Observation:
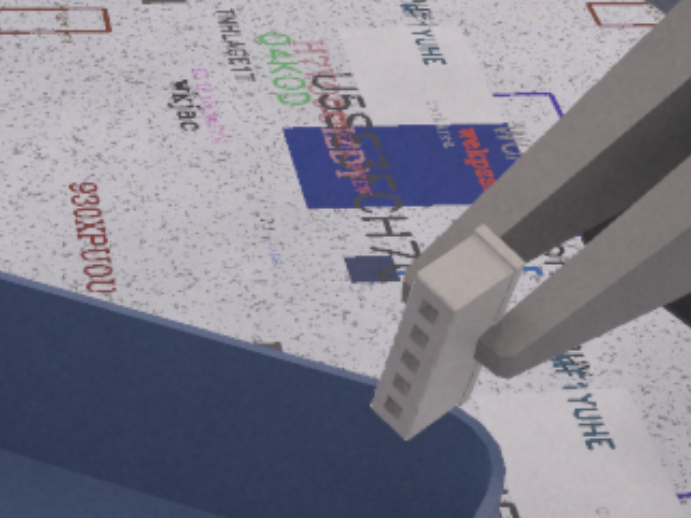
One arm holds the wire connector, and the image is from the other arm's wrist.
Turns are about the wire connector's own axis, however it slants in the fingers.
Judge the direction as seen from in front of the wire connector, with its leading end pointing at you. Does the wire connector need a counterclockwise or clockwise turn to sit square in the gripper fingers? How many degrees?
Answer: counterclockwise, 7°

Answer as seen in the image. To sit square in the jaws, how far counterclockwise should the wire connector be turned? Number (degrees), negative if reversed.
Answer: 7

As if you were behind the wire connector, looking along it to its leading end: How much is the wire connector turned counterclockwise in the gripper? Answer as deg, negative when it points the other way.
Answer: 7

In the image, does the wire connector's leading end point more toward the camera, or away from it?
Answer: toward
